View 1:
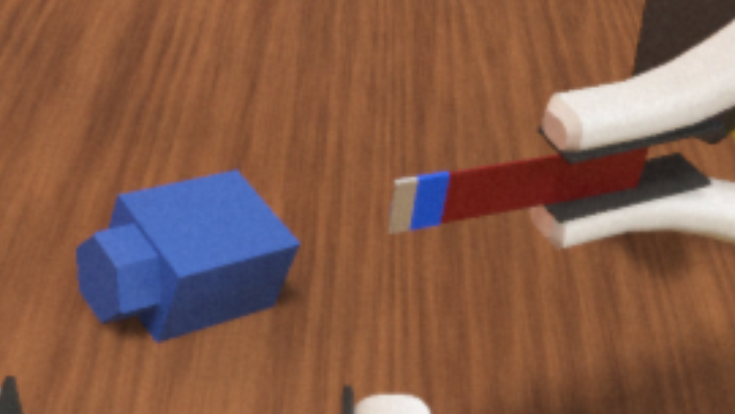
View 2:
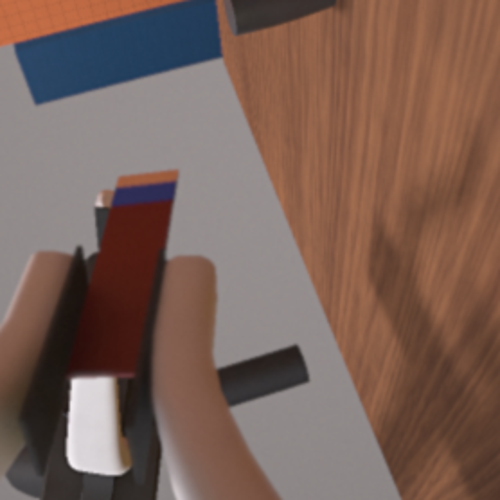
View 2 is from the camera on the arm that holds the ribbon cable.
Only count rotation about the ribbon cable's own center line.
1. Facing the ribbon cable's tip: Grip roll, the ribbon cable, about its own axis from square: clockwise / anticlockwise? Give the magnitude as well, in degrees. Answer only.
8.4 deg clockwise
